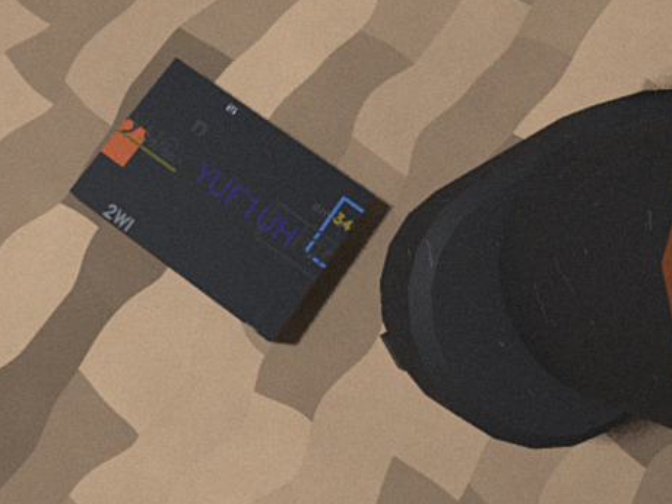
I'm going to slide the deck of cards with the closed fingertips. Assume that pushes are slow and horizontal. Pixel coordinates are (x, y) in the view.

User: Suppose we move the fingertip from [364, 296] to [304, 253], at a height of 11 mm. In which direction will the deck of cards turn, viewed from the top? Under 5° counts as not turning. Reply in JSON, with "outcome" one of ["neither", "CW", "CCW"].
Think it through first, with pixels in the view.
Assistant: In the view, it goes mostly left.
The center of mass is at [221, 197].
The push's line passes through the center of mass.
Pushing left, through the center of mass, slides it with almost no turn.
Answer: {"outcome": "neither"}
